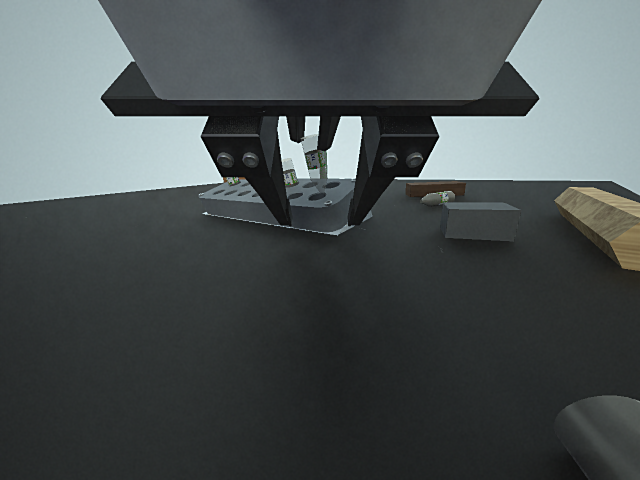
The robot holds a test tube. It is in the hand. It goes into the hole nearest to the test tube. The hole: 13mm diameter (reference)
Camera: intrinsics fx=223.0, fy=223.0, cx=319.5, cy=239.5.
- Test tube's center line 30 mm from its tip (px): [312, 150]
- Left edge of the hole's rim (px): [308, 198]
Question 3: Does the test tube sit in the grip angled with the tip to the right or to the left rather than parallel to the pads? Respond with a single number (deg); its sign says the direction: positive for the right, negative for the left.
21.5
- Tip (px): [322, 192]
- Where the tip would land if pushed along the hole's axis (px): [322, 193]
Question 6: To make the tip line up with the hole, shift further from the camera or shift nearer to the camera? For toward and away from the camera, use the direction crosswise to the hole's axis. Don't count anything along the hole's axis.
Nearer
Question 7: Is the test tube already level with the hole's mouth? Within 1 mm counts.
Yes
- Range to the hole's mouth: 16.5 cm
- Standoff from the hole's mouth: 1 mm
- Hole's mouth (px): [316, 196]
